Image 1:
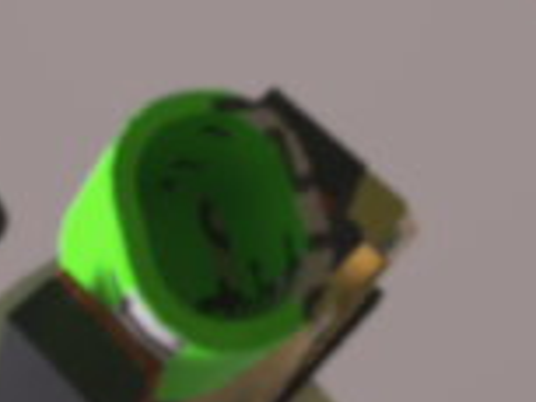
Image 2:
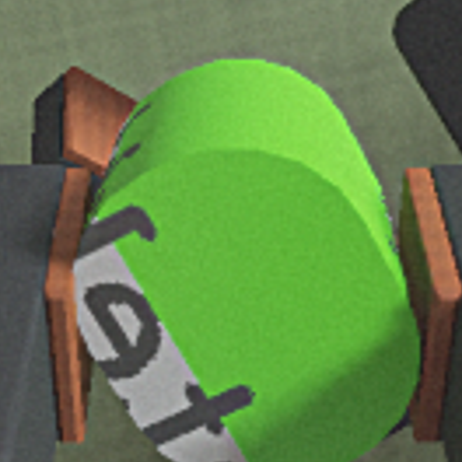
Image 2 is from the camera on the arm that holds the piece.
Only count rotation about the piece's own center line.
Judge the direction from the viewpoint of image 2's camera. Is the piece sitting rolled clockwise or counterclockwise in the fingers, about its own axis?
counterclockwise
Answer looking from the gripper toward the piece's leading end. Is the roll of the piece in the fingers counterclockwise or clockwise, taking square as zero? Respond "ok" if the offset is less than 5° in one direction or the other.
counterclockwise
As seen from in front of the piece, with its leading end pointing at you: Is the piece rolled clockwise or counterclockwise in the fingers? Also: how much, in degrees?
clockwise, 29°
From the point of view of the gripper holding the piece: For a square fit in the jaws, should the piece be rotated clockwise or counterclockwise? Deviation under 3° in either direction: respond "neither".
clockwise
